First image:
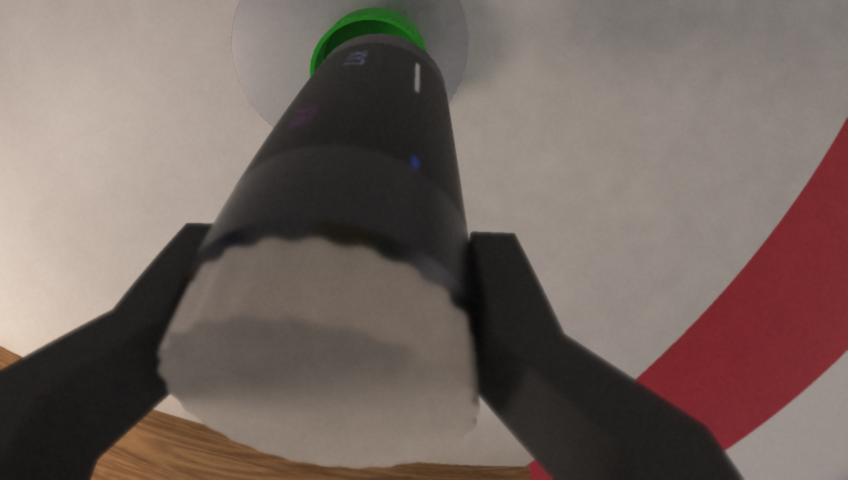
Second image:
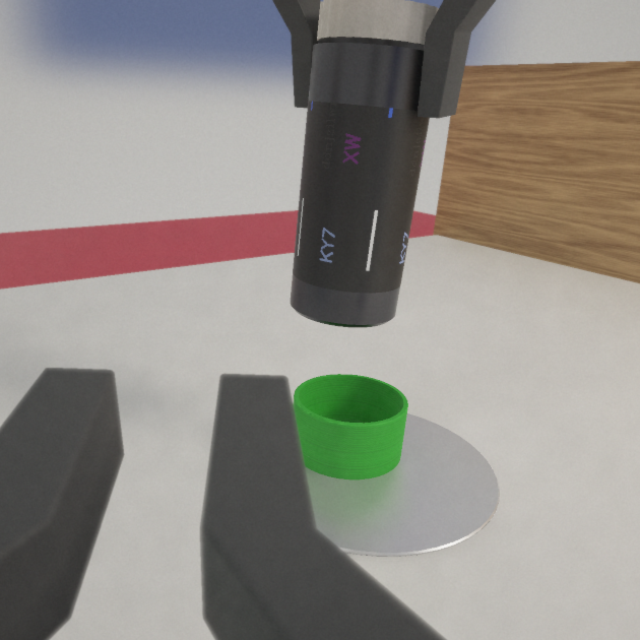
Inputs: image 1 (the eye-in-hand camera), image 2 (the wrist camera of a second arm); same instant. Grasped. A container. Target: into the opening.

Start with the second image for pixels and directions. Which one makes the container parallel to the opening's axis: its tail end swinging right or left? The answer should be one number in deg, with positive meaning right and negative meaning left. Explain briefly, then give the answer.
Leading end at [342, 310]
50 mm back along its center line: [356, 198]
If it were straight, that would be at [351, 198]
The difference has a component of 5.2 px right
At about 2.35 px/mm, that's 5.2 / 2.35 = 2.2 mm
Its tail end leans asin(2.2 / 50) = 3° that way, so its leading end points left
=> -3

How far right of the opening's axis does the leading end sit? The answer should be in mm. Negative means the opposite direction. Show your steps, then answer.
Leading end at [342, 310], opening at [350, 397]
Gap along the axis ≈ 43.7 mm
Pushed straight in, it lands at [334, 395]
Its miss has a component of 16.0 px left
Scale that way ≈ 2.03 px/mm
Offset = 16.0 / 2.03 = 7.9 mm
=> -7.9
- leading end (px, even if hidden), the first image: [379, 97]
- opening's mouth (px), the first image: [369, 73]
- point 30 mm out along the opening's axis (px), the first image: [363, 93]
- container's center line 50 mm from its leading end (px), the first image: [362, 164]
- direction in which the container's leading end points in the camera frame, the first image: [-0.01, -0.65, 0.76]
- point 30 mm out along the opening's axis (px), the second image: [356, 340]
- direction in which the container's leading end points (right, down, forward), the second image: [-0.08, 0.90, 0.43]
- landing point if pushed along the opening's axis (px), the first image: [384, 67]

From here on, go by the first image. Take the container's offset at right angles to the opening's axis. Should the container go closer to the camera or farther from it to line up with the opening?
Farther

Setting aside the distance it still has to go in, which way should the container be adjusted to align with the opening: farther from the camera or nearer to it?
Farther
